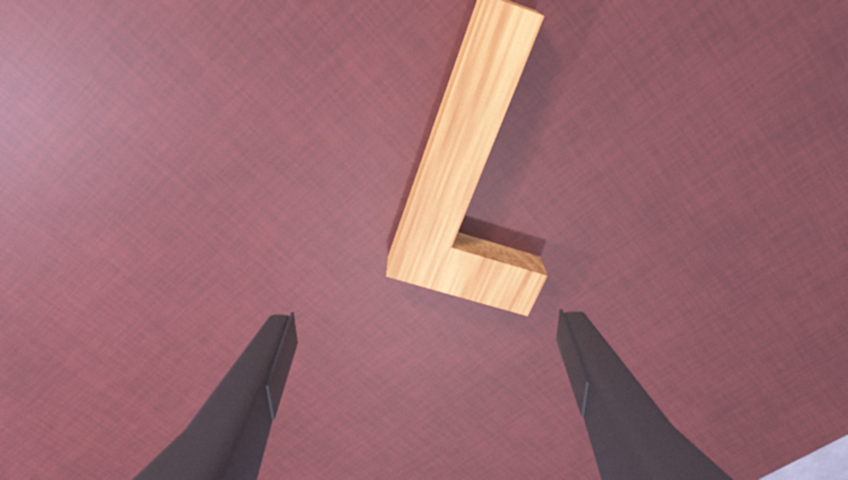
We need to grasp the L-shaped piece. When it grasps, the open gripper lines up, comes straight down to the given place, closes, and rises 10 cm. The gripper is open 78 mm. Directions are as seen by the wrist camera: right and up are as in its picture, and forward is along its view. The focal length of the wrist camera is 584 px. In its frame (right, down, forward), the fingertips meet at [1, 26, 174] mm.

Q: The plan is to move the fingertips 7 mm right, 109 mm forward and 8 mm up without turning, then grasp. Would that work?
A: No.
